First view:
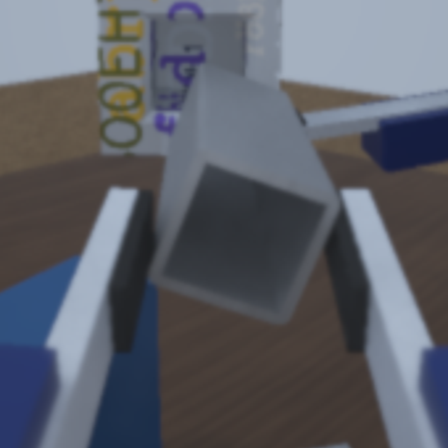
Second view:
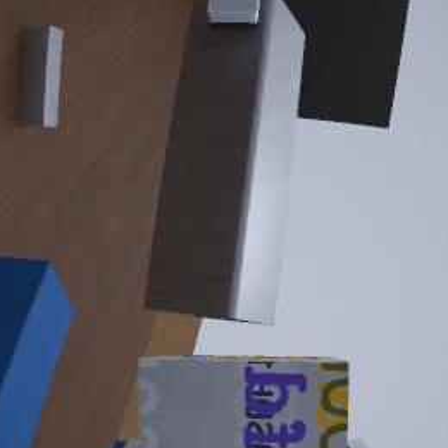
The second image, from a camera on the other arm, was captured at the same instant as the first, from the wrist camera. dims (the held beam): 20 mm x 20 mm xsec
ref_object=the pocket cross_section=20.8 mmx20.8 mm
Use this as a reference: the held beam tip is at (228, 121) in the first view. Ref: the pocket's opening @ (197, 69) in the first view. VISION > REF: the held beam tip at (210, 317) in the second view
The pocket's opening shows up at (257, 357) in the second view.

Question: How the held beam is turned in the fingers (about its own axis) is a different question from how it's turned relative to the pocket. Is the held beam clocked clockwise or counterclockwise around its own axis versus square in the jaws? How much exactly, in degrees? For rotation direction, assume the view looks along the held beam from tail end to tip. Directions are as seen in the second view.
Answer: Clockwise, 21°
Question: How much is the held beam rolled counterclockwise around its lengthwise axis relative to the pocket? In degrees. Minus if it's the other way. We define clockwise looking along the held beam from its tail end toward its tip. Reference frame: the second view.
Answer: -21
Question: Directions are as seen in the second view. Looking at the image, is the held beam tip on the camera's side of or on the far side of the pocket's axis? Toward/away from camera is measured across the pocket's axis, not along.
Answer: Camera's side
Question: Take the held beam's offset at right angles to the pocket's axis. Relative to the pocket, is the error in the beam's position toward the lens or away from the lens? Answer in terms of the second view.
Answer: Toward the lens
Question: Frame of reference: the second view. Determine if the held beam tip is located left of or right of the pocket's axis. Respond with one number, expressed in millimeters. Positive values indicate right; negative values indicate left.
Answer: -9.6
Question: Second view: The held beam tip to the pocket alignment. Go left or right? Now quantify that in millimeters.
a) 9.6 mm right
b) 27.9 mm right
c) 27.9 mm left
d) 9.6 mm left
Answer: a
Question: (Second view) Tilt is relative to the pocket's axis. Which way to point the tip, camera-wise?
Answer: Toward the camera.
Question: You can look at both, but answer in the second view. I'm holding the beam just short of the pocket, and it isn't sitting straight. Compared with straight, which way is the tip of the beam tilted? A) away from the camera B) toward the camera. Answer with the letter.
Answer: A
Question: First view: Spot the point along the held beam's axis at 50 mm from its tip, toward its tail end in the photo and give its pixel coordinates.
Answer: (238, 198)
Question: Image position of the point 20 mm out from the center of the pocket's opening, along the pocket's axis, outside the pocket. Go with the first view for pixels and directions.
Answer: (195, 97)
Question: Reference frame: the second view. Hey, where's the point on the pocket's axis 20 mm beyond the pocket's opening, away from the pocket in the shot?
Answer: (258, 262)
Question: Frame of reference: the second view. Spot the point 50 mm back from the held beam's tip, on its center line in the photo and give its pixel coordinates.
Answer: (240, 85)
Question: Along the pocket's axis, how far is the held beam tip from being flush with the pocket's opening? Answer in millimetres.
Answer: 7.9 mm
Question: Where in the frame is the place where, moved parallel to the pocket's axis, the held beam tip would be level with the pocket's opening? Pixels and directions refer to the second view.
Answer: (209, 357)
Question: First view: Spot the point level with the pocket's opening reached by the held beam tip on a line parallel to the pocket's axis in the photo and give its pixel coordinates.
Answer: (227, 109)
